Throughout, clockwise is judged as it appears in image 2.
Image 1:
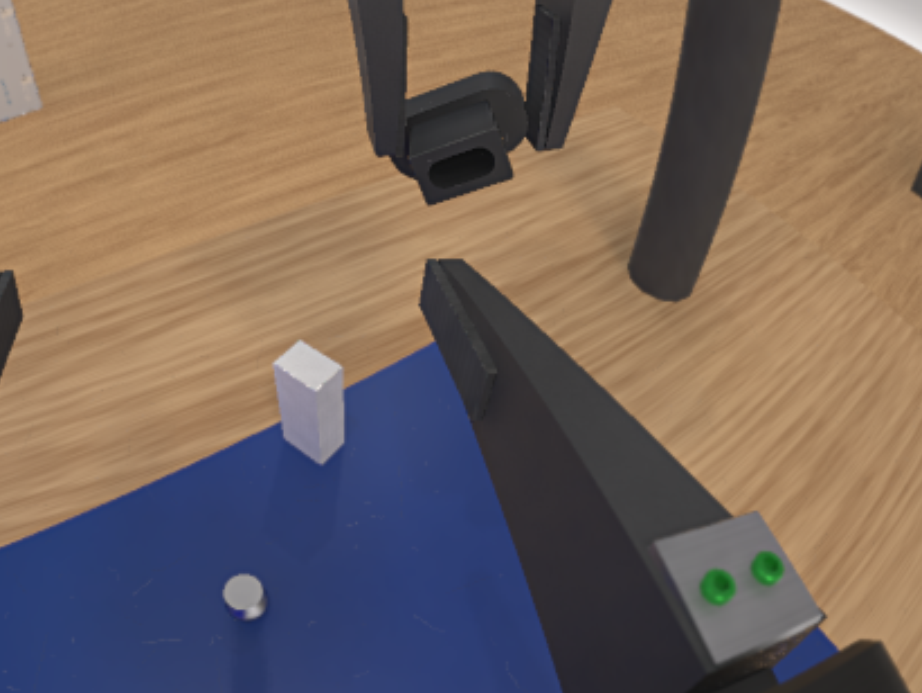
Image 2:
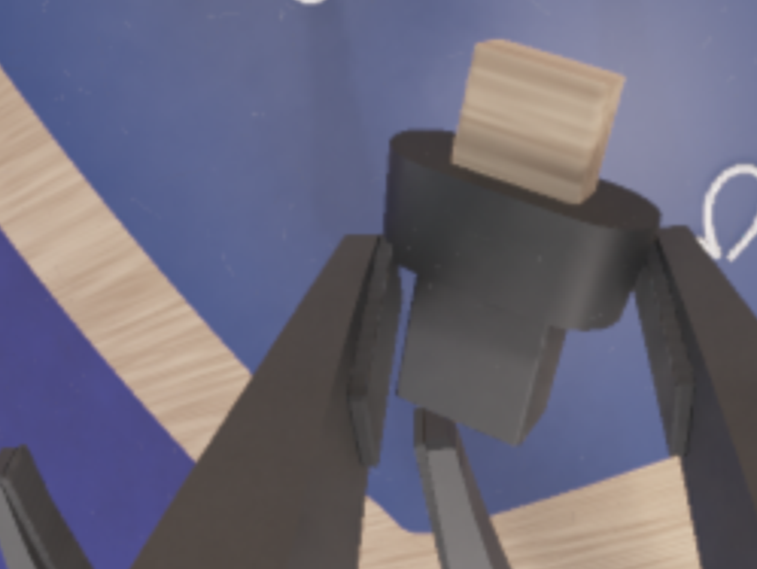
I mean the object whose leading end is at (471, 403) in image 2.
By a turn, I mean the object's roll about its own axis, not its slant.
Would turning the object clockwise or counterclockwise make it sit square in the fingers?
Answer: counterclockwise
